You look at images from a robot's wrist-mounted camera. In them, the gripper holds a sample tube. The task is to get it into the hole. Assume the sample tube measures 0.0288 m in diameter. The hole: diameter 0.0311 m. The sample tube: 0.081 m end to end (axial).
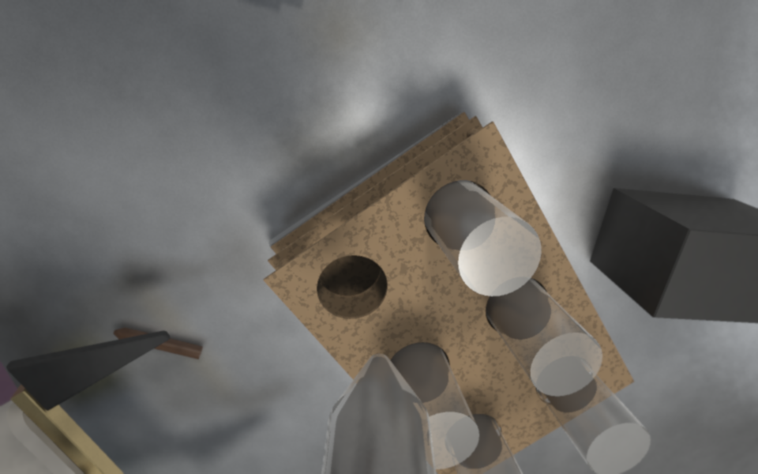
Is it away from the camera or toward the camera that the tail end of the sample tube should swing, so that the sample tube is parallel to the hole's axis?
toward
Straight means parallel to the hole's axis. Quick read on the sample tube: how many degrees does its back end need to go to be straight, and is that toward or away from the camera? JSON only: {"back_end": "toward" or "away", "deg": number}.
{"back_end": "toward", "deg": 3}
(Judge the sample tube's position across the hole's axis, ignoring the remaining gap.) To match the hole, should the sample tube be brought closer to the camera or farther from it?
Closer
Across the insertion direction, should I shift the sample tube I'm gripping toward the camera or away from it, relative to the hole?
I should shift it toward the camera.
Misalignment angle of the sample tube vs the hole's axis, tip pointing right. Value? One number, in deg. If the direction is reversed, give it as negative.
8
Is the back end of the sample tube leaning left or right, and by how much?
Left, 8°
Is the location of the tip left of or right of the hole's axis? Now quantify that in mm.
right, 4 mm
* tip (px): (379, 362)
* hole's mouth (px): (352, 287)
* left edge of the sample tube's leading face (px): (368, 363)
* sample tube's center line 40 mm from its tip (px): (379, 467)
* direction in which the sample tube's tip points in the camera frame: [0.00, -0.43, 0.90]
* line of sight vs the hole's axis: 28°
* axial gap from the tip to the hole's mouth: 50 mm
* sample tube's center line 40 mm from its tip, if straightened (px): (400, 458)
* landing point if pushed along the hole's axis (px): (363, 292)
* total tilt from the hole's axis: 9°
